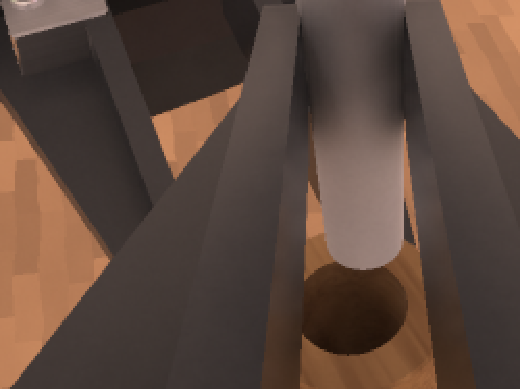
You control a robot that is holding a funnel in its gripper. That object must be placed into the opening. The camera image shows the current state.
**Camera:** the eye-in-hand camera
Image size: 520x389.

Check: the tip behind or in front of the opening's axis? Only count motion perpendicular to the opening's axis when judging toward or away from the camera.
behind
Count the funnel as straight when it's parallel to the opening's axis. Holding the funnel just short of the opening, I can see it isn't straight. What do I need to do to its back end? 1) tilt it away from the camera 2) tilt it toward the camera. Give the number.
2
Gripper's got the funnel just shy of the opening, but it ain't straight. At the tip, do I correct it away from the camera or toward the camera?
Away
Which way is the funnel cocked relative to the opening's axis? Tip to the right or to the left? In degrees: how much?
0 degrees
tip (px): (364, 240)
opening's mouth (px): (350, 305)
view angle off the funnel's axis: 43 degrees
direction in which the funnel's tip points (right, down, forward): [0.03, 0.84, 0.55]
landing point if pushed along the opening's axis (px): (366, 282)
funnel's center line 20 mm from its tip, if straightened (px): (358, 122)
